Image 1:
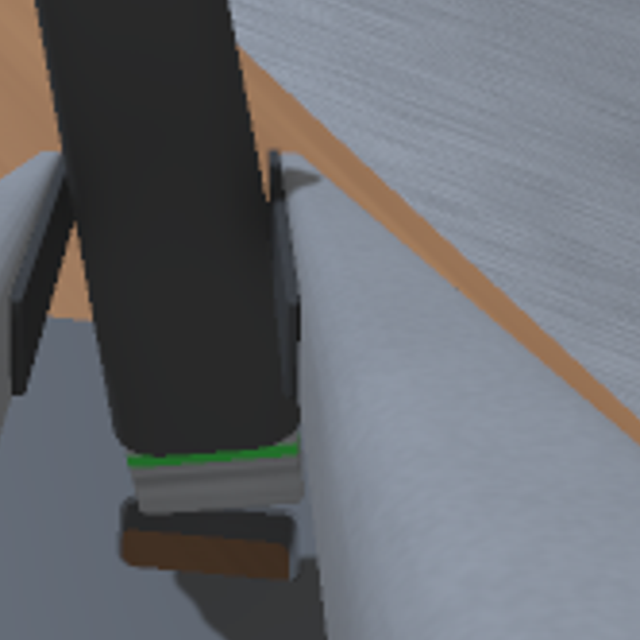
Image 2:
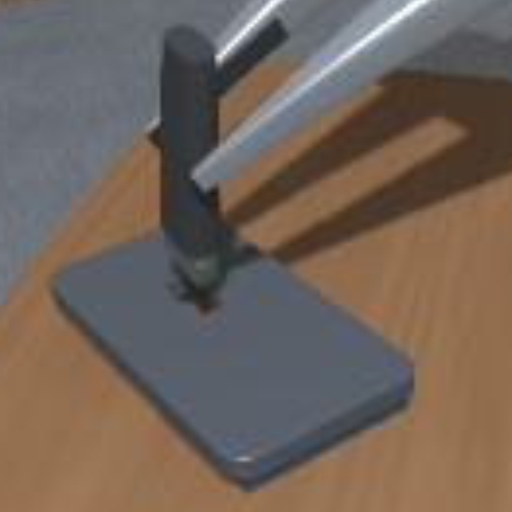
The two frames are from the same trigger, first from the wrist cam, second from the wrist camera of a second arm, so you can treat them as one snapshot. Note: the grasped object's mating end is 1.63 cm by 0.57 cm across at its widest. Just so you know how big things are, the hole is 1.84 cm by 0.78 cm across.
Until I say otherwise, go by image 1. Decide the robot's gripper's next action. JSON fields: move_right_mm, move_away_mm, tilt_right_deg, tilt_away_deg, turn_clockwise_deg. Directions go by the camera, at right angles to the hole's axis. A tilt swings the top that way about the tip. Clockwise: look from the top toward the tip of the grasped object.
{"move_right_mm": 0.3, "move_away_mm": 0.1, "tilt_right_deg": 16, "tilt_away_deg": -1, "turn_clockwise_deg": 0}
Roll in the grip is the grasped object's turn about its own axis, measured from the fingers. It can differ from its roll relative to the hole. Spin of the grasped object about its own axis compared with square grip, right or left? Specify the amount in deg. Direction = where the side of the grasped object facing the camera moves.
0 deg
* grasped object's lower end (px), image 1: [222, 486]
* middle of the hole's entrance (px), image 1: [211, 537]
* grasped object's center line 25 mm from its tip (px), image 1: [189, 310]
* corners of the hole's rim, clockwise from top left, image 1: [125, 497], [298, 513], [300, 579], [121, 563]
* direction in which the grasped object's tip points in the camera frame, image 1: [0.11, 0.76, 0.64]
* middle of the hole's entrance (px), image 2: [193, 293]
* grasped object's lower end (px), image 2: [190, 263]
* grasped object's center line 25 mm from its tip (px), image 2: [189, 190]
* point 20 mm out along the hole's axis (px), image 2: [185, 225]
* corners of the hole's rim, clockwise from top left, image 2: [162, 283], [187, 272], [225, 303], [199, 315]
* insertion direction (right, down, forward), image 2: [-0.01, 0.75, 0.66]
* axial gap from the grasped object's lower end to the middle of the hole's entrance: 9.2 mm
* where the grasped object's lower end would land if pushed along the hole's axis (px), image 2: [193, 294]
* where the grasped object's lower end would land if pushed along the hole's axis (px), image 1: [208, 537]
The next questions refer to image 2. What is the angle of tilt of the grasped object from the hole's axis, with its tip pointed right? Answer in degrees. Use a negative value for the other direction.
-3
